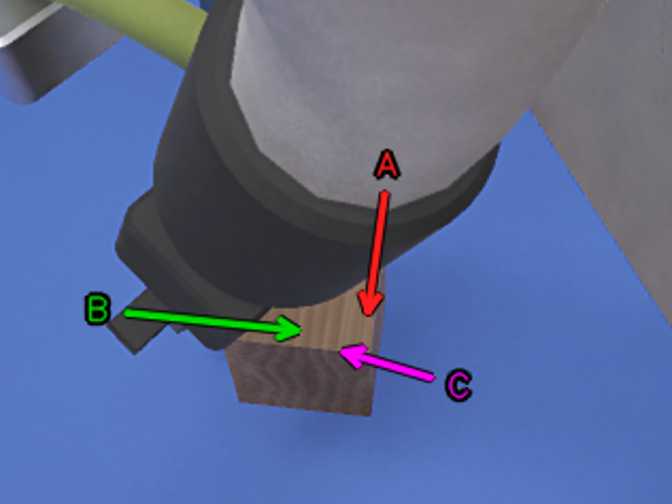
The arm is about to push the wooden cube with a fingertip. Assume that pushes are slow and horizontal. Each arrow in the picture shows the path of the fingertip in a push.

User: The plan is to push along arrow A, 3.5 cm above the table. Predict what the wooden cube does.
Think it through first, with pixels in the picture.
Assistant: The push goes from [384, 194] to [368, 311].
In the picture, it goes mostly down.
The center of mass is at [311, 318]. Projected to the push's height, it's at [310, 312].
The push's line passes right of the center of mass.
Pushing down, right of the center of mass, turns it clockwise.
Answer: It slides, and turns clockwise by about 40° (seen from above).
